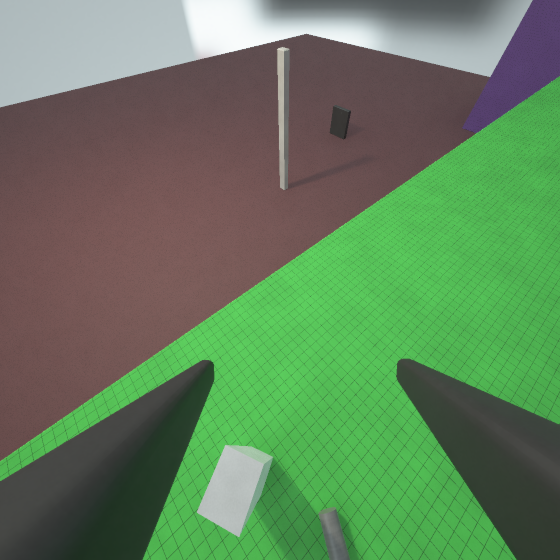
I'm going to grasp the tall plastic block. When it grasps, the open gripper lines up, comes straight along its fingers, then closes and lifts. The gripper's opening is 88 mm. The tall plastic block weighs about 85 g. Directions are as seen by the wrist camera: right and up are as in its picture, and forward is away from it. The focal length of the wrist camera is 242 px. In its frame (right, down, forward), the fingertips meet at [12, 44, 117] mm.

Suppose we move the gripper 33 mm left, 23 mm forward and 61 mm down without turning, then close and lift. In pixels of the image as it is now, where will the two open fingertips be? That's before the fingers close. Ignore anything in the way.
[167, 461] and [319, 461]

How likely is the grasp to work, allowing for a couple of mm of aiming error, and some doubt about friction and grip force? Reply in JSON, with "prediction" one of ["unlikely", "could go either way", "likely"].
{"prediction": "likely"}

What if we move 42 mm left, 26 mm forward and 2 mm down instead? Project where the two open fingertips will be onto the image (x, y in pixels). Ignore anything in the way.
[156, 357] and [304, 356]

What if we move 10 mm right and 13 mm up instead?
[234, 343] and [417, 341]

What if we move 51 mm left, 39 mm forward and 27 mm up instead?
[151, 306] and [287, 305]

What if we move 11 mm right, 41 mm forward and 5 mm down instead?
[247, 354] and [382, 353]

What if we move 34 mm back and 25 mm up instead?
[187, 335] and [444, 332]

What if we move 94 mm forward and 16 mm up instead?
[243, 312] and [344, 311]

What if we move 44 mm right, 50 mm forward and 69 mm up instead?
[298, 243] and [426, 241]

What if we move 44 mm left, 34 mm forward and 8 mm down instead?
[157, 363] and [298, 362]
